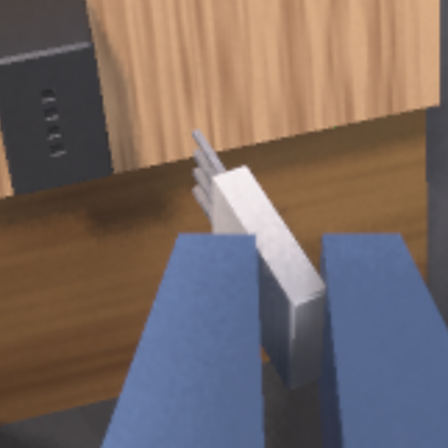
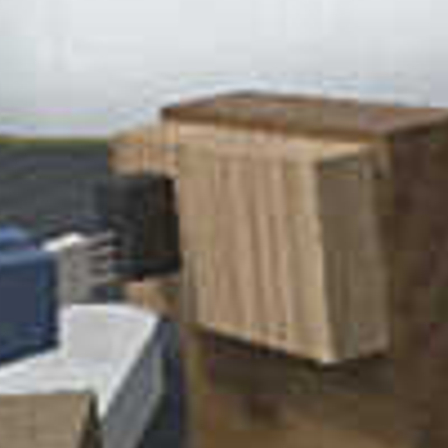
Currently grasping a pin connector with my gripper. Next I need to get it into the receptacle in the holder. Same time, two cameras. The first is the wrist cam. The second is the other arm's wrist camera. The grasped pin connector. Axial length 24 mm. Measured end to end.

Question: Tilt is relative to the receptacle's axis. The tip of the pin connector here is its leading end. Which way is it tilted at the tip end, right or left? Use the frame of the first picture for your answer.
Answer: left

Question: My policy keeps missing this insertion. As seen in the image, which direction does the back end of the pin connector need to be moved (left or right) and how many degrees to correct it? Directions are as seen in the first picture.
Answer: Left, 13 degrees

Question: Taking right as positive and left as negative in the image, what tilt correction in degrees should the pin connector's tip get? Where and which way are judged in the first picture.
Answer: 13°

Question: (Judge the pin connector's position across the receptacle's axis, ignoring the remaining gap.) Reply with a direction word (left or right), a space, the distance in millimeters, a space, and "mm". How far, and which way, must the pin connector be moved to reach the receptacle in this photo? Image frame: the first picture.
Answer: left 13.8 mm

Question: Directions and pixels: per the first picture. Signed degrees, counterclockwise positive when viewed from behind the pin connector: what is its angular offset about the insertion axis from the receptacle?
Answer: -5

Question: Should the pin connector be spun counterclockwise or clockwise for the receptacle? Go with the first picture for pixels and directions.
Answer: Counterclockwise

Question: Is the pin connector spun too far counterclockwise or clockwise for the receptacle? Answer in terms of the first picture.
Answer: Clockwise

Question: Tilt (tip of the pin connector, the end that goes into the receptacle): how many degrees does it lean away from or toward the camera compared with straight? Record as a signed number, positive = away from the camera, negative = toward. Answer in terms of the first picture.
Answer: -2°

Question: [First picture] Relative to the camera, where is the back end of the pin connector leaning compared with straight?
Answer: Away from the camera
